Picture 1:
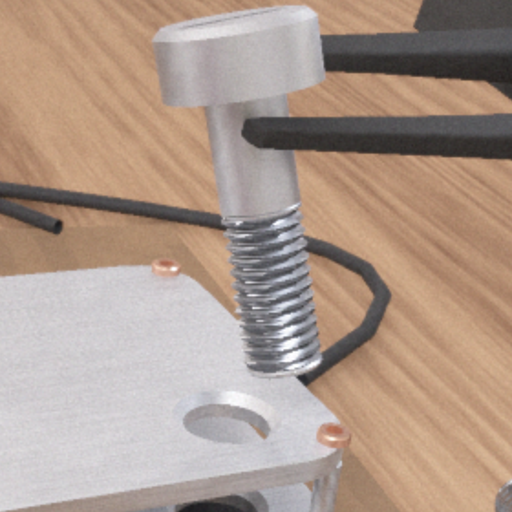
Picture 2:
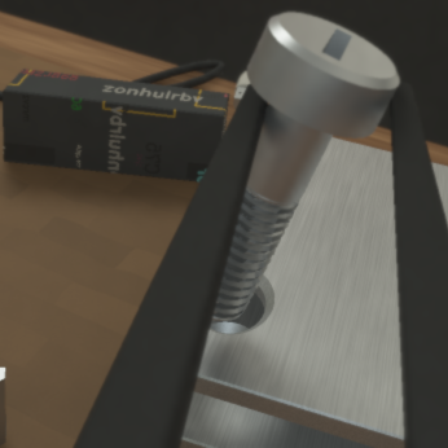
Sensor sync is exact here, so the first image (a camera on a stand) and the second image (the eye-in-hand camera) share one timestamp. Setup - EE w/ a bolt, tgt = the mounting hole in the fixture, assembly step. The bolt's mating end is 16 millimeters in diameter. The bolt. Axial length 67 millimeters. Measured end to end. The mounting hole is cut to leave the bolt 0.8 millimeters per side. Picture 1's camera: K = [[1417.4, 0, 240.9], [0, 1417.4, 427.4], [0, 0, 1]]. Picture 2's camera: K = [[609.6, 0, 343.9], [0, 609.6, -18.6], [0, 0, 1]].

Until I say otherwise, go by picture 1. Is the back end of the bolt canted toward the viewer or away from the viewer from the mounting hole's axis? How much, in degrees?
8° away

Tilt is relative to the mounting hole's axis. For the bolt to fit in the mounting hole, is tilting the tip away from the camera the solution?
Yes

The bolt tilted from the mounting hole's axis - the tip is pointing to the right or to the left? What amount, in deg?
15° right

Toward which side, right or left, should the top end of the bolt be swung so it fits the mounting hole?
right

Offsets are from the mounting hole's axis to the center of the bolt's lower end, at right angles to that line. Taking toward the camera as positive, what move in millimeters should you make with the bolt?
4 mm

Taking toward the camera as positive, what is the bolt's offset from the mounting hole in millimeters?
-4 mm

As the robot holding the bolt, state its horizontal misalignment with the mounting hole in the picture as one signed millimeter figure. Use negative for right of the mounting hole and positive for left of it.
-10 mm
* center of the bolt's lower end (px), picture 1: (284, 366)
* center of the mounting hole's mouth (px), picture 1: (227, 416)
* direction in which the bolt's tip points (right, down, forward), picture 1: [0.15, 0.92, 0.35]
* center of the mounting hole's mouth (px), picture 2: (232, 296)
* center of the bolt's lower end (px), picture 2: (215, 295)
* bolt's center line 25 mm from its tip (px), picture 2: (258, 206)
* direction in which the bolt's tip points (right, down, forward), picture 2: [-0.43, 0.89, 0.19]
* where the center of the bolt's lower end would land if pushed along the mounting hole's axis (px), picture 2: (210, 329)
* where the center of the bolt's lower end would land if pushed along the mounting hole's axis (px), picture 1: (277, 413)
